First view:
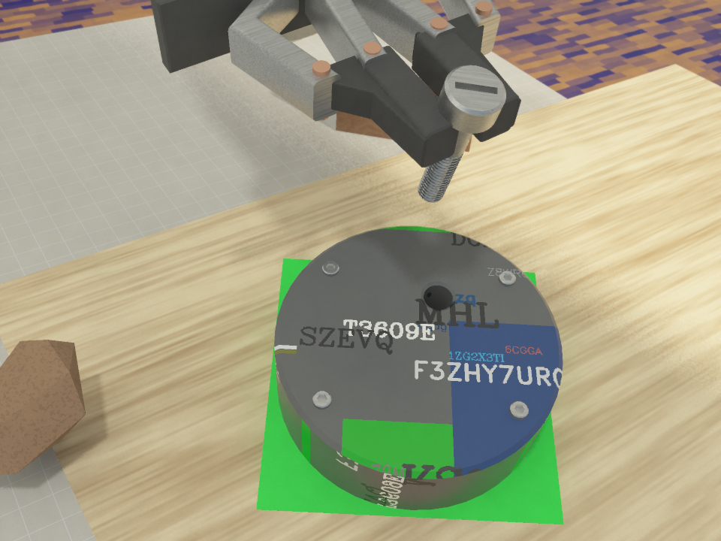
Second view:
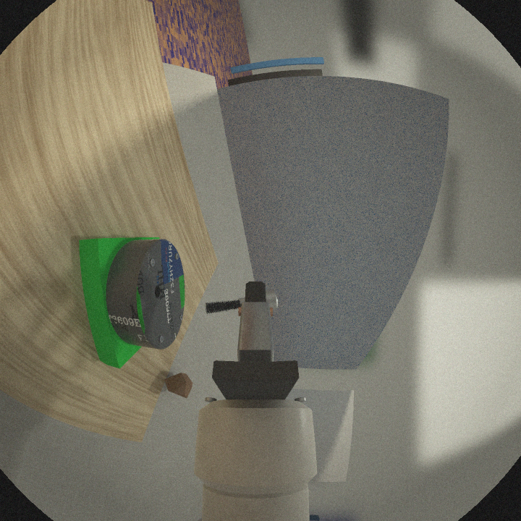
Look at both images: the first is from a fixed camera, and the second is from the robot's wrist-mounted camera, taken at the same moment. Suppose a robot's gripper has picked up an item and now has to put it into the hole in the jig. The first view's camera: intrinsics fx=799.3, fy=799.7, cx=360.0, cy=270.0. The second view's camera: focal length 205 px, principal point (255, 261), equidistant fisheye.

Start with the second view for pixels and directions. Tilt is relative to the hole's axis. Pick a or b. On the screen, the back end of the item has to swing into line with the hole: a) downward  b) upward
a
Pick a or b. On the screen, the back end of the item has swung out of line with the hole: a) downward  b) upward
b
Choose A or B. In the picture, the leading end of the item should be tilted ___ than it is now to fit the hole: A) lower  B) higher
B
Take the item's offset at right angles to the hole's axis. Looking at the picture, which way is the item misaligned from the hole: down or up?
Down
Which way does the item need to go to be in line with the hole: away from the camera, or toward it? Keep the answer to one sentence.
It needs to go away from the camera.
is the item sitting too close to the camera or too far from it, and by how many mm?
too close to the camera, 7.2 mm
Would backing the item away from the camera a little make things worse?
No
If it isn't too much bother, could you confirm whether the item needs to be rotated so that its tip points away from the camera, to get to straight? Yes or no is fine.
Yes
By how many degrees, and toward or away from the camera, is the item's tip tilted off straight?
5.8 degrees, toward the camera.
